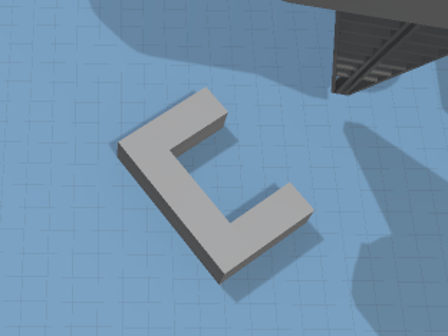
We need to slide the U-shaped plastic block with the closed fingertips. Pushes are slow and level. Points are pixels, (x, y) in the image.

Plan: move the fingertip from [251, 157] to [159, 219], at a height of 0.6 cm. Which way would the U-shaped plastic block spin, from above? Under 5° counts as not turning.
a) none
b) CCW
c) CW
a
